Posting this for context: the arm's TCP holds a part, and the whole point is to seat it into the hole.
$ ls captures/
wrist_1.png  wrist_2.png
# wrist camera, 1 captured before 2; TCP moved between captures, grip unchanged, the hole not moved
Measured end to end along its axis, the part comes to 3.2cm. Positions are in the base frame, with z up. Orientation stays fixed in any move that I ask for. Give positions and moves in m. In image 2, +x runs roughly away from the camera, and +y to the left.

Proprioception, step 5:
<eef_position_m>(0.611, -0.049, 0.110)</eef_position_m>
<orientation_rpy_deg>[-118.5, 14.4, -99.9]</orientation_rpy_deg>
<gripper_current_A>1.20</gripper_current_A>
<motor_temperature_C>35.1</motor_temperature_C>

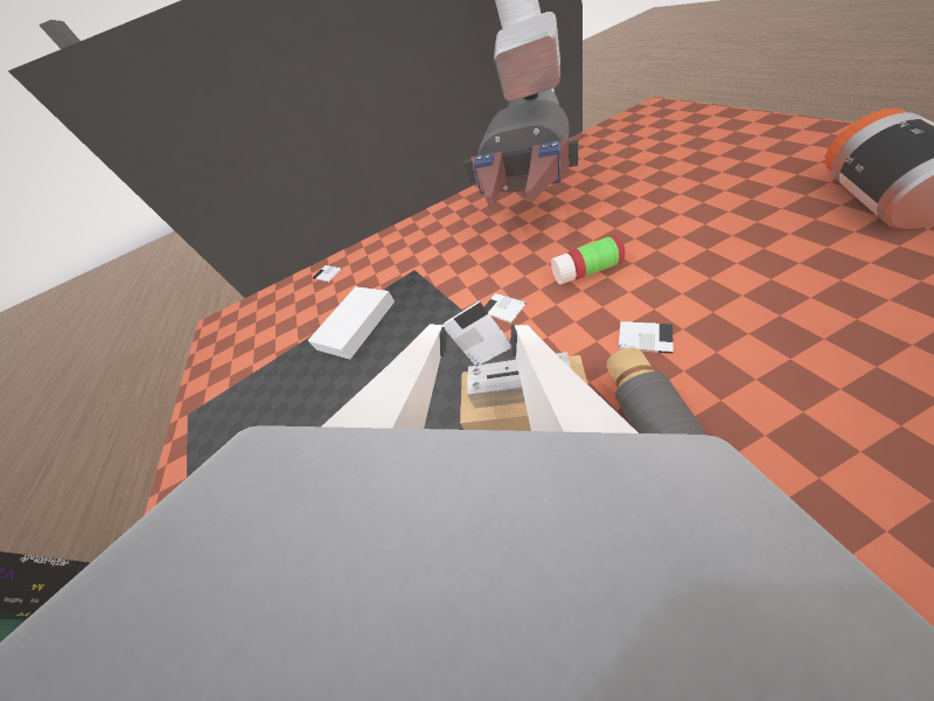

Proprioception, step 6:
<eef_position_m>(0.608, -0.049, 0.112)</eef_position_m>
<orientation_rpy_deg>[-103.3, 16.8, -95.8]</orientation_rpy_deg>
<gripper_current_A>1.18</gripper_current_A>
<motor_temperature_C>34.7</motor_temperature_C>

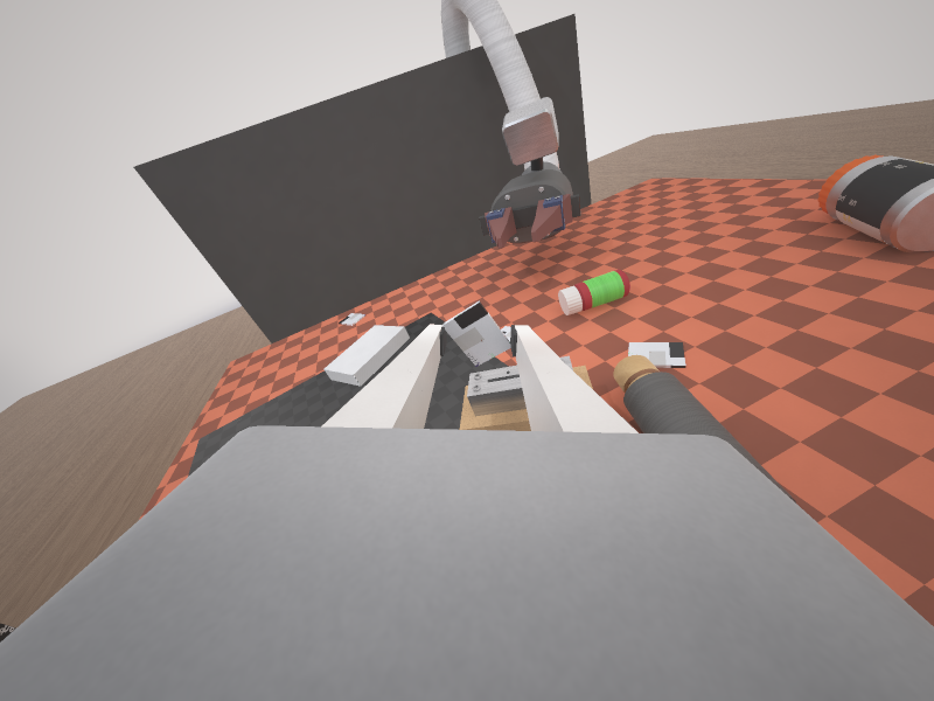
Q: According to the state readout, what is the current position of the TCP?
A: (0.608, -0.049, 0.112)
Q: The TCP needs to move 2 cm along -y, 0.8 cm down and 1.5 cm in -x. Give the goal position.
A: (0.593, -0.069, 0.104)
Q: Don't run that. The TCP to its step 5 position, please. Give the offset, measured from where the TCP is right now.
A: (0.003, 0.000, -0.002)
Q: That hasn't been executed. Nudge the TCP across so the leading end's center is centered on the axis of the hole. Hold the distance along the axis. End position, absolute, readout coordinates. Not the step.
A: (0.604, -0.053, 0.112)
